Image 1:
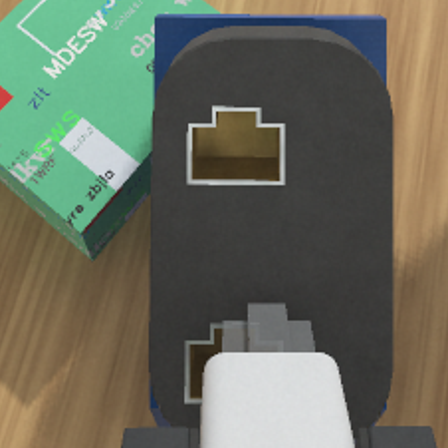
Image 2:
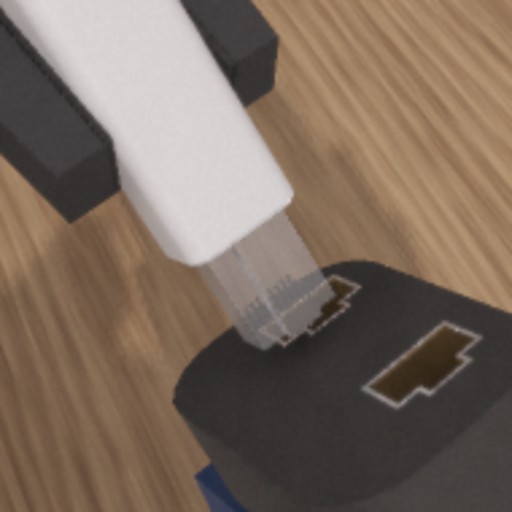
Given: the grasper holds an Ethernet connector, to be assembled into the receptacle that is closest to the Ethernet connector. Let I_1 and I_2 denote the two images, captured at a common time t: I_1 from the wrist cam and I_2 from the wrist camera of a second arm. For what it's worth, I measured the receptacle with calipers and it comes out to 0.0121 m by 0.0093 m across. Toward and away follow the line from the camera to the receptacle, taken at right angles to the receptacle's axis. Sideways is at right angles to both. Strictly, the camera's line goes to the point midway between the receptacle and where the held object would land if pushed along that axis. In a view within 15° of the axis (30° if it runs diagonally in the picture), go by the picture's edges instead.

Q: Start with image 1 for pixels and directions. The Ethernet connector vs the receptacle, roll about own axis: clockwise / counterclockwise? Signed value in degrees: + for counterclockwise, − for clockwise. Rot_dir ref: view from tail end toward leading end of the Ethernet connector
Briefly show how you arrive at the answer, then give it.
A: Across its leading end, its midline runs from (222, 344) to (309, 344)
Matched to the receptacle, that would run from (222, 344) to (309, 344)
So it's rolled about 0°
So: 0
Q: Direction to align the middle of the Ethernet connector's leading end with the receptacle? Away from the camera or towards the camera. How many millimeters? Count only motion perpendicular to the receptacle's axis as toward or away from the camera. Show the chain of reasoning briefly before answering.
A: Image 1: leading end at (266, 344), receptacle at (234, 371)
Image 2: leading end at (290, 319), receptacle at (309, 309)
Let g be the gap along the axis, d the offset away from image 1's camera, and s the offset to the right in image 1
s ≈ 4.3 mm
In image 1 it looks -3.4 mm out along the axis: 0.38 g + 0.92 d - 0.03 s = -3.4
In image 2 it looks 0.1 mm out along the axis: 0.9 g + 0.42 d - 0.13 s = 0.1
Solving: g = 3.0 mm, d = -4.8 mm
So: Away, 4.8 mm
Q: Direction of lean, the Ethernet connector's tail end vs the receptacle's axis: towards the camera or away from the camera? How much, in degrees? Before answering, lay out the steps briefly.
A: Leading end at (266, 344)
20 mm back along its center line: (272, 426)
If it were straight, that would be at (269, 414)
The difference has a component of 12.3 px away from the camera
At about 9.09 px/mm, that's 12.3 / 9.09 = 1.4 mm
Its tail end leans asin(1.4 / 20) = 4° that way, so its leading end points towards the camera
So: Away, 4°
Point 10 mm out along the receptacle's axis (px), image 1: (233, 405)
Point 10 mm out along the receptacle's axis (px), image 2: (276, 250)
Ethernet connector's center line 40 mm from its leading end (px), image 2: (125, 58)
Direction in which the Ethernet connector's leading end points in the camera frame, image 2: [0.42, 0.84, 0.35]
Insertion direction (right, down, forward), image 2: [0.37, 0.84, 0.40]
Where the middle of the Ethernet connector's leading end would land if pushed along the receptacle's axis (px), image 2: (300, 336)
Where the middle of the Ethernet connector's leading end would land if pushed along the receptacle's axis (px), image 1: (265, 335)
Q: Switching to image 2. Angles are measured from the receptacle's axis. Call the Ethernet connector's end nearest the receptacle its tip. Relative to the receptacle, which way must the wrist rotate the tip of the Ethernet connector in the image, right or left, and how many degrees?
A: Left, 2 degrees
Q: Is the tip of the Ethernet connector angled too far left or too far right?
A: Too far right
